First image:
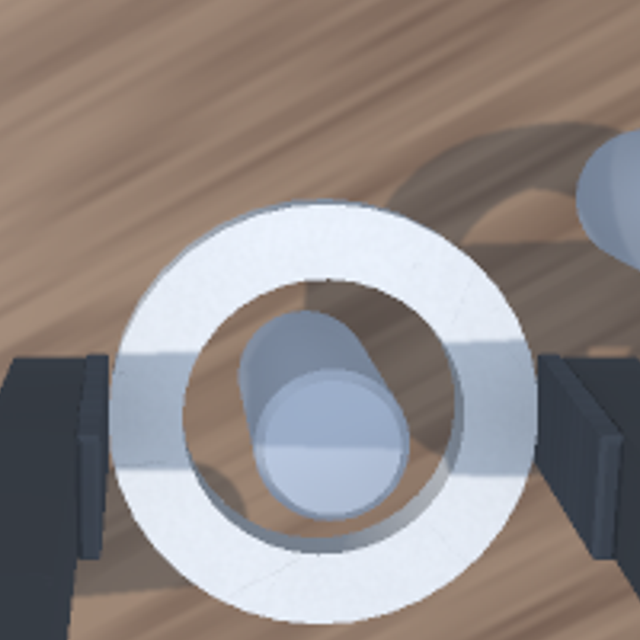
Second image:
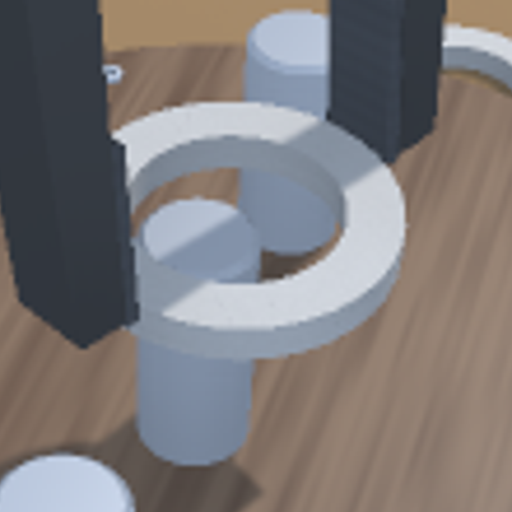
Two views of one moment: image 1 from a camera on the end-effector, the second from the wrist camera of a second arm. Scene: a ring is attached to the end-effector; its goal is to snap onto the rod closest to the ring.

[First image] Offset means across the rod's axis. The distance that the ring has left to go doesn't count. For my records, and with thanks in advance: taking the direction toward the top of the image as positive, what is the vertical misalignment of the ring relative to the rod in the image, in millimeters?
+5 mm
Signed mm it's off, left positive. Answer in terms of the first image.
2 mm
